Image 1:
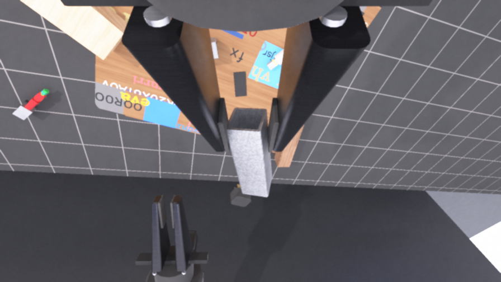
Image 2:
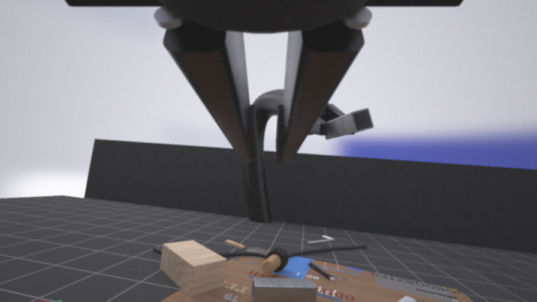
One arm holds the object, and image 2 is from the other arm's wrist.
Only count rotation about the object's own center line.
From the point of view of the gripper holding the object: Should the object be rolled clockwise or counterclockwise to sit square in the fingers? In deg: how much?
13° counterclockwise
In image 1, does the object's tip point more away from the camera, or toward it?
Away
